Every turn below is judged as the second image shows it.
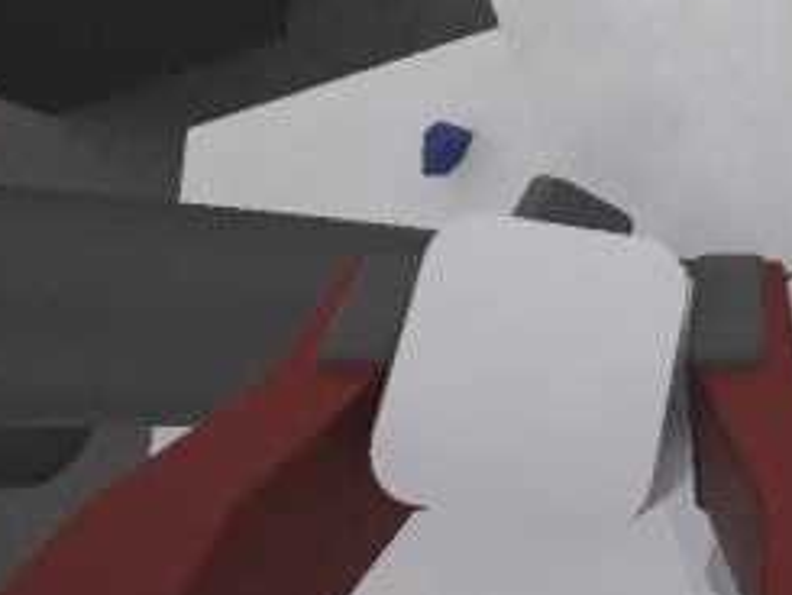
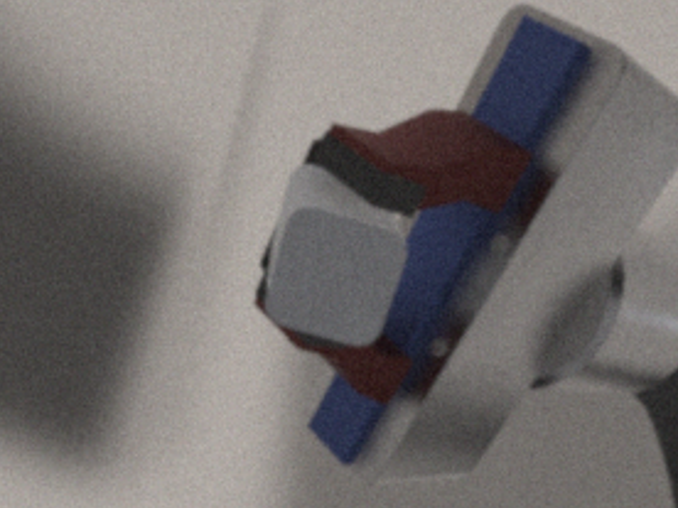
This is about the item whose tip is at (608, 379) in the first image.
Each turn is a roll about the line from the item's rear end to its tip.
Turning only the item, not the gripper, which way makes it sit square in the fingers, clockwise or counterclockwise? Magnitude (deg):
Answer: clockwise, 9 degrees
